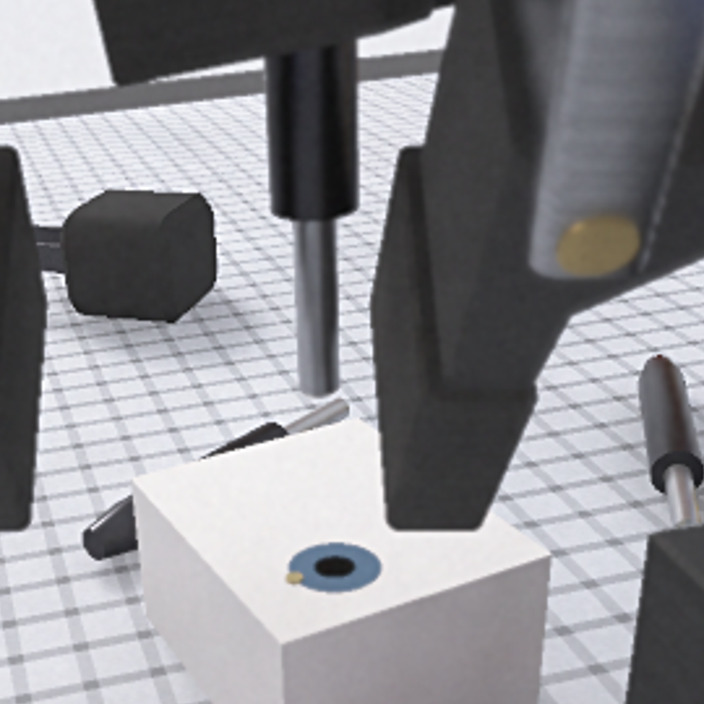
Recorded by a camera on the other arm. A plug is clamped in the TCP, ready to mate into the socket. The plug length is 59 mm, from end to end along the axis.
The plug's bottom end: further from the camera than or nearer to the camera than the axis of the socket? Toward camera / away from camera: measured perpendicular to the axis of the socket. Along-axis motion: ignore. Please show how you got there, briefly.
Leading end at (319, 392), socket at (334, 567)
Gap along the axis ≈ 24.5 mm
Pushed straight in, it lands at (323, 603)
Its miss has a component of 36.0 px nearer to the camera
Scale that way ≈ 5.01 px/mm
Offset = 36.0 / 5.01 = 7.2 mm
=> nearer
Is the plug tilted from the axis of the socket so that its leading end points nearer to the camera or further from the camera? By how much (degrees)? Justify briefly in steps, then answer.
Leading end at (319, 392)
20 mm back along its center line: (313, 185)
If it were straight, that would be at (314, 183)
The difference has a component of 1.7 px nearer to the camera
At about 2.99 px/mm, that's 1.7 / 2.99 = 0.6 mm
Its back end leans asin(0.6 / 20) = 2° that way, so its leading end points further from the camera
=> 2° further
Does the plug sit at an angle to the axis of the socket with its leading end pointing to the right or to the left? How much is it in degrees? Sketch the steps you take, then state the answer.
Leading end at (319, 392)
20 mm back along its center line: (313, 185)
If it were straight, that would be at (314, 183)
The difference has a component of 0.9 px to the left
At about 11.45 px/mm, that's 0.9 / 11.45 = 0.1 mm
Its back end leans asin(0.1 / 20) = 0° that way
=> 0°
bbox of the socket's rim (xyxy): [313, 556, 355, 578]
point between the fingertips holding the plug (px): (322, 36)
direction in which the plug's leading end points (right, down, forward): [0.07, 0.84, 0.53]
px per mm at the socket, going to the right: 9.0
